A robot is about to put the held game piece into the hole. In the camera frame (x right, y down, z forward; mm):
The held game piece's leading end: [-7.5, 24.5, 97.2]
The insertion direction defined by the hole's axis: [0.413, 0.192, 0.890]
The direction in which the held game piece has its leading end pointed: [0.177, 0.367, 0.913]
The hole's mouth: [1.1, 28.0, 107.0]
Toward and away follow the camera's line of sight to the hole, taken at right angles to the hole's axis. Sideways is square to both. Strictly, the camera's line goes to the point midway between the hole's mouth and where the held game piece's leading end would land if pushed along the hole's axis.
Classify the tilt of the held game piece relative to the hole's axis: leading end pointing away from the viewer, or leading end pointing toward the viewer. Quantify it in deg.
away, 15°
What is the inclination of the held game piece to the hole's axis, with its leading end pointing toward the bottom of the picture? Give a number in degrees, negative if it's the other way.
8
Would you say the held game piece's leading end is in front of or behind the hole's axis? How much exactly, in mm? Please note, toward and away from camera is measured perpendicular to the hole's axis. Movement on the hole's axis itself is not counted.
behind, 3.4 mm
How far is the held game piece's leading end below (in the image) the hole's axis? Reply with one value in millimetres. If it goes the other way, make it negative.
-1.6
